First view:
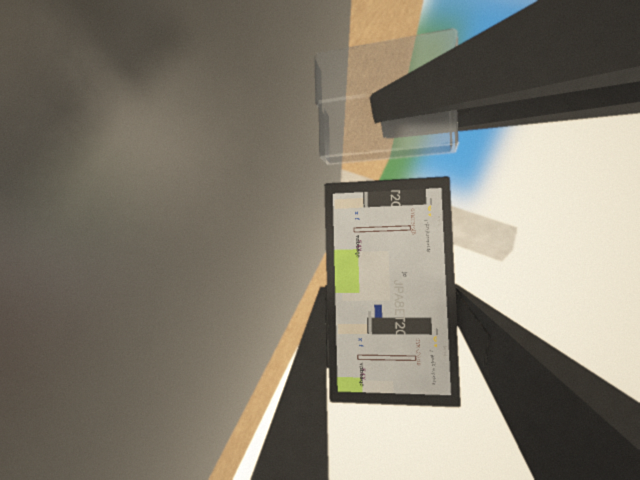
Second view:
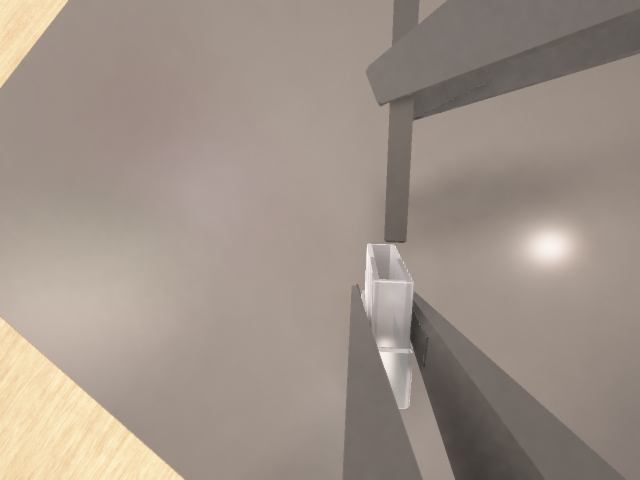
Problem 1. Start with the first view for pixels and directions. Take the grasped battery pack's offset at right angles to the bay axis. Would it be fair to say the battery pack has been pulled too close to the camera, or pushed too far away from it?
pulled

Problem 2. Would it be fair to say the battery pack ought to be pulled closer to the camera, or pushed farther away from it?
pushed

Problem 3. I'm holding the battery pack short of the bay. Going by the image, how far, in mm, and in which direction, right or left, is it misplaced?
0.9 mm, left

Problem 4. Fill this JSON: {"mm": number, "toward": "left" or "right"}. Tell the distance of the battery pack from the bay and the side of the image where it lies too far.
{"mm": 0.9, "toward": "left"}

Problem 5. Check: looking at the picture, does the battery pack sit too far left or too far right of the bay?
Too far left
